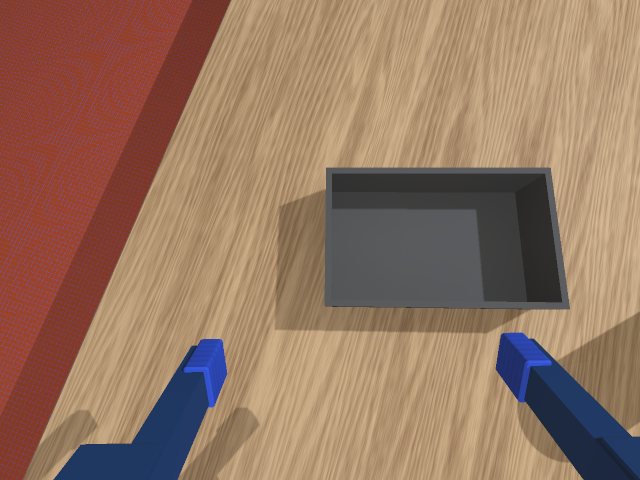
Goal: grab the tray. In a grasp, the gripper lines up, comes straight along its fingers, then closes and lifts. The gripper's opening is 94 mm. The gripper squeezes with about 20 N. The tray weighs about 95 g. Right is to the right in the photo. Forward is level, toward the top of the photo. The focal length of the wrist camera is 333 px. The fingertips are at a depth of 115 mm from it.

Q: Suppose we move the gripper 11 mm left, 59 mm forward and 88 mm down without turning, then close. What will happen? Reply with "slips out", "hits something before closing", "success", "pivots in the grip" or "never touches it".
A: success
